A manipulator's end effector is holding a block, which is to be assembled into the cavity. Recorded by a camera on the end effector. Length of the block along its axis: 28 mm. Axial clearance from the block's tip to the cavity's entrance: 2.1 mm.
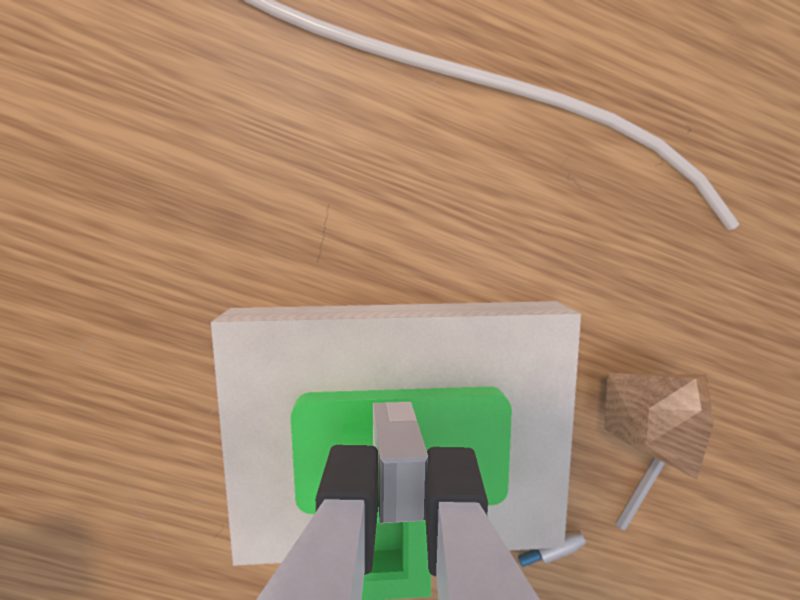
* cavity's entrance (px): [383, 551]
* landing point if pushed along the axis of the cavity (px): [391, 423]
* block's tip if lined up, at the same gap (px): [383, 557]
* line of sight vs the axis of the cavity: 40 degrees
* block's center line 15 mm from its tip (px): [397, 458]

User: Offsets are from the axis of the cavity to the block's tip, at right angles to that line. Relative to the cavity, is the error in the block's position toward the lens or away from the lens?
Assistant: Toward the lens

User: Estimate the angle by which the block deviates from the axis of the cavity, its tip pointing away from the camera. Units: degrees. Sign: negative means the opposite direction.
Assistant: 0

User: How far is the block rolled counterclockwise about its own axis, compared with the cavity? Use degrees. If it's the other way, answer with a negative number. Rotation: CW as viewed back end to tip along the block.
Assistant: -1

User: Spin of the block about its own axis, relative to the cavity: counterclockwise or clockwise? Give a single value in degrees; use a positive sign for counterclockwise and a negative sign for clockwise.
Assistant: -1

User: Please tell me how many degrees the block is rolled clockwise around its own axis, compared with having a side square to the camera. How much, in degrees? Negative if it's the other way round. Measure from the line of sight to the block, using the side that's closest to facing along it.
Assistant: 11
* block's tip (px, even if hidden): [391, 427]
